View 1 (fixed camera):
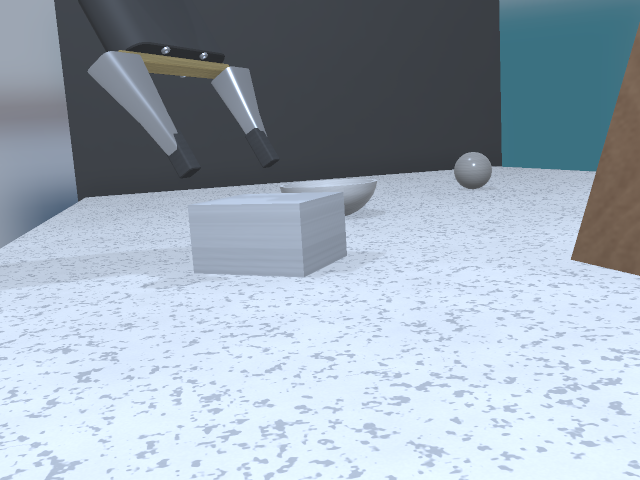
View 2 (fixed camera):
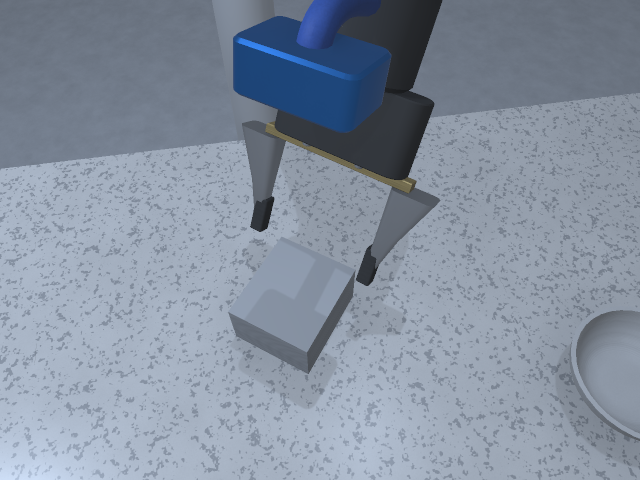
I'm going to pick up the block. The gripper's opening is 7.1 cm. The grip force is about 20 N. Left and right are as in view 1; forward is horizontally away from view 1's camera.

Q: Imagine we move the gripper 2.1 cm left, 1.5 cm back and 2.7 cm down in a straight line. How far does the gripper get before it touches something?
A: About 2.2 cm
